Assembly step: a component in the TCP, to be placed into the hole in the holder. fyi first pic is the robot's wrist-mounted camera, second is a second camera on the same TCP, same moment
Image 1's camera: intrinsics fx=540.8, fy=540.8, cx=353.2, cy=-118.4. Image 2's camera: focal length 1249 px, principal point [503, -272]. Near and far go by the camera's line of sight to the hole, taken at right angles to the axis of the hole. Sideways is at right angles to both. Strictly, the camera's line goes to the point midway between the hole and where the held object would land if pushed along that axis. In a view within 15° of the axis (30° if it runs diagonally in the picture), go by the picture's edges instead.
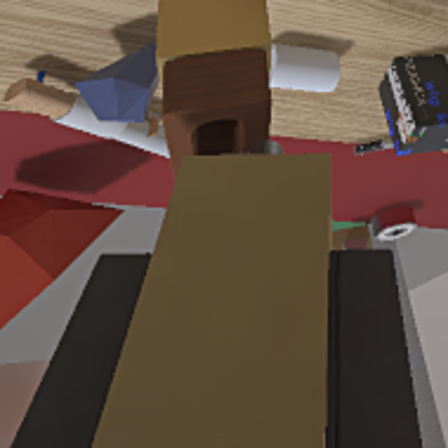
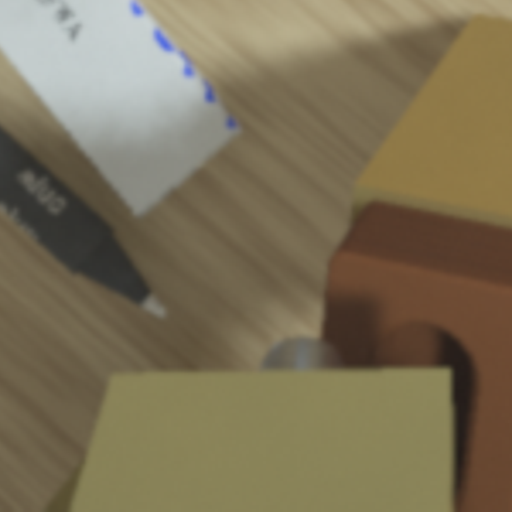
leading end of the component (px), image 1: [267, 168]
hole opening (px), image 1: [220, 143]
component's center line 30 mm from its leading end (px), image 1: [241, 354]
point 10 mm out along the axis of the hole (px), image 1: [222, 200]
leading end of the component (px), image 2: [306, 400]
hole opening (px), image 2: [415, 425]
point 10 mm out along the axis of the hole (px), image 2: [383, 504]
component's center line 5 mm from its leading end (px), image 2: [298, 456]
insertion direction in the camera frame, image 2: [0.18, -0.07, 0.98]
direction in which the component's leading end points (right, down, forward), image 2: [-0.02, -0.39, 0.92]
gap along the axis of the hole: 4.8 mm
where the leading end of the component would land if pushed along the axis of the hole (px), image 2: [324, 368]
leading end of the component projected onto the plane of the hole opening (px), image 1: [265, 143]

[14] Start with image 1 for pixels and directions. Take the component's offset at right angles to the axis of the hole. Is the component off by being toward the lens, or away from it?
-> Away from the lens, 3.5 mm.

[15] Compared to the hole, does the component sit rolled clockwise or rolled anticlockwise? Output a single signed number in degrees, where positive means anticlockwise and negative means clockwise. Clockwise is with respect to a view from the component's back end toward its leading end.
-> 5

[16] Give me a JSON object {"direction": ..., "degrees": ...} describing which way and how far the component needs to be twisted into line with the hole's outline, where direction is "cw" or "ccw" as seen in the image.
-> {"direction": "cw", "degrees": 5}

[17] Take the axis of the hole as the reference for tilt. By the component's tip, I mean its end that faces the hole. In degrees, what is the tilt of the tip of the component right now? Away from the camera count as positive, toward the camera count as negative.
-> +18°

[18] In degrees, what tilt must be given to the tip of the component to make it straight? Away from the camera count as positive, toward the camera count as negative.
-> -18°

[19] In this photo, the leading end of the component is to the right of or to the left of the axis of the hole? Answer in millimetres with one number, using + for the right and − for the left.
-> 8.5
